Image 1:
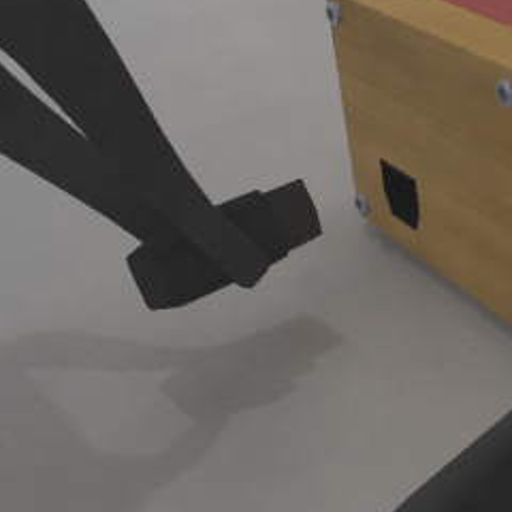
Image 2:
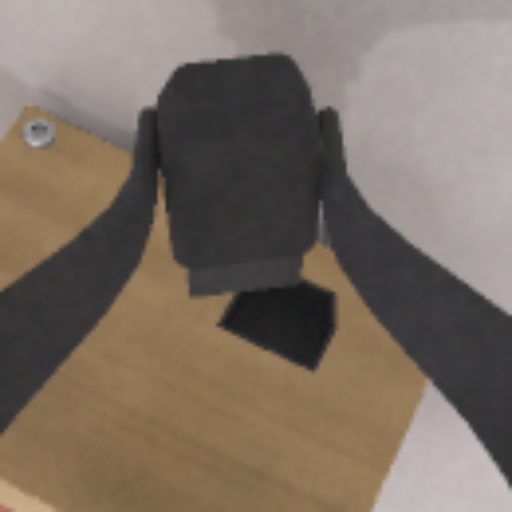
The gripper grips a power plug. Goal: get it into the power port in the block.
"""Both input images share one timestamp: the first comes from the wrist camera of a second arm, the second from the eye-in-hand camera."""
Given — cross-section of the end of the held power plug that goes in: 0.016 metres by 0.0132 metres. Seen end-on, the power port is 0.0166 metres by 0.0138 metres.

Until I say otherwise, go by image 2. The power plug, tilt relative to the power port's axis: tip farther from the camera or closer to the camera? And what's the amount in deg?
closer, 1.0°
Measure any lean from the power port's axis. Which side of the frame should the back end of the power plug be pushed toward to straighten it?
Right
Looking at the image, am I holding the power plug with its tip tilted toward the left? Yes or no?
No
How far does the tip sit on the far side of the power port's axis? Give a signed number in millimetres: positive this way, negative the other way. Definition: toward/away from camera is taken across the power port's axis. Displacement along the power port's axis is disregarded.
-8
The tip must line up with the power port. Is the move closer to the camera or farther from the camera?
farther
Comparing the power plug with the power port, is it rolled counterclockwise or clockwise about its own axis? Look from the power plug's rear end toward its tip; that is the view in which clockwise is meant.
counterclockwise
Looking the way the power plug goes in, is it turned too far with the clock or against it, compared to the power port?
Against it
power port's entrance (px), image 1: (400, 196)
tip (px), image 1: (301, 213)
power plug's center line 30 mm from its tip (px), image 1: (179, 264)
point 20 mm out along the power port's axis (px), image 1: (328, 222)
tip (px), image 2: (239, 253)
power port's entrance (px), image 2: (284, 313)
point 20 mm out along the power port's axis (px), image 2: (303, 259)
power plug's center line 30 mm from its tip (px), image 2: (239, 132)
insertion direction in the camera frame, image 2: [-0.12, 0.66, 0.75]
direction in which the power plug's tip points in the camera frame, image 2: [0.00, 0.70, 0.72]
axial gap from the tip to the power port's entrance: 30 mm
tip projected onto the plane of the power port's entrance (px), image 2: (217, 334)
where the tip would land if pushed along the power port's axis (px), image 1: (413, 173)
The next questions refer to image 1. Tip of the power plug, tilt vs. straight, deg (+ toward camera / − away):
-6.8°
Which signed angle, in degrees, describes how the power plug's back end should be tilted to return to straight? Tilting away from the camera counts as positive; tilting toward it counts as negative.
+6.8°
